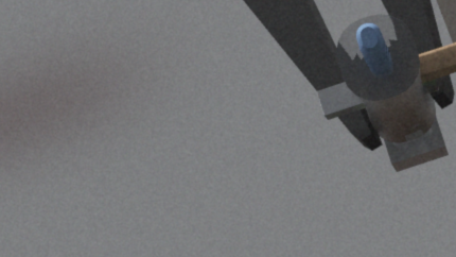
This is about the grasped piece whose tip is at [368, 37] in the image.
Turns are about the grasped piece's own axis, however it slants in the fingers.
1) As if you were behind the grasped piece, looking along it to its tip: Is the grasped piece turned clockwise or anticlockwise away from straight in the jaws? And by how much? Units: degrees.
anticlockwise, 11°
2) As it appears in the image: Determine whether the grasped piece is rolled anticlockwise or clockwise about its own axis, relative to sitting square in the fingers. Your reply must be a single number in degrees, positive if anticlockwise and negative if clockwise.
-11
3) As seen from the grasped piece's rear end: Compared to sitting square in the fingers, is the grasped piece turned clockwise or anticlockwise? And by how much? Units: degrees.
anticlockwise, 11°
